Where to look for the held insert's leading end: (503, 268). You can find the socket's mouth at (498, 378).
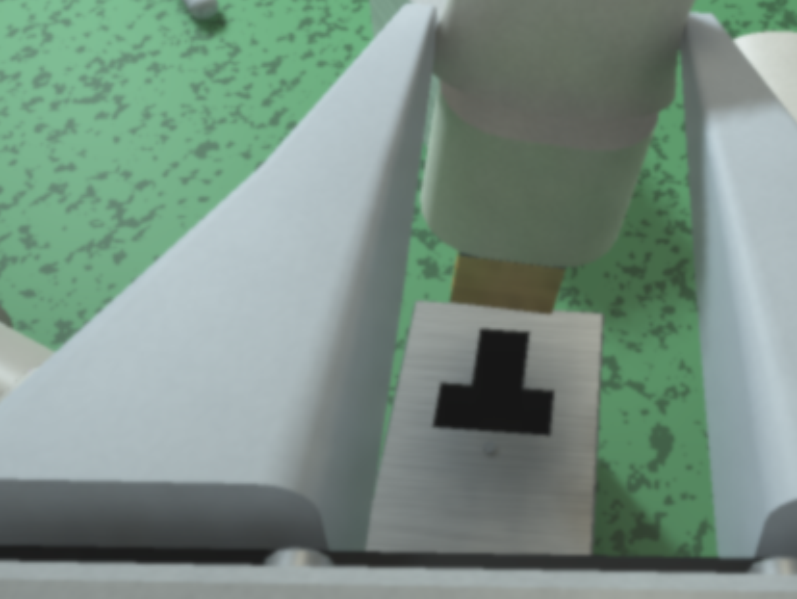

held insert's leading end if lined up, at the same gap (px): (497, 311)

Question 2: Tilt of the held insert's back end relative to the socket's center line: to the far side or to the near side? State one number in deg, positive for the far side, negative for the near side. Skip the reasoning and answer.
-1
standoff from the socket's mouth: 19.0 mm

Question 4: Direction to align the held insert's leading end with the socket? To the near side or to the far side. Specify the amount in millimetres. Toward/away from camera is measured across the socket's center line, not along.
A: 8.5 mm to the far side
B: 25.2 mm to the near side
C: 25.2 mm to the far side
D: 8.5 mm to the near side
D

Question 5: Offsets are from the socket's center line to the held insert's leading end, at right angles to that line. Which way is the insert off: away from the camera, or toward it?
away
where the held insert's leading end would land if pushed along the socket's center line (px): (504, 335)
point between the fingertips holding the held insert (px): (559, 19)

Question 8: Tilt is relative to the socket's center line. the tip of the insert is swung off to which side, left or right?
left
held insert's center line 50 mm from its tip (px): (558, 48)

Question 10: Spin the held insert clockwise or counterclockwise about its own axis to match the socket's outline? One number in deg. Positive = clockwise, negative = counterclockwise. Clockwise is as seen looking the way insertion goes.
+3
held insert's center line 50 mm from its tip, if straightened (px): (500, 40)
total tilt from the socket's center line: 9°
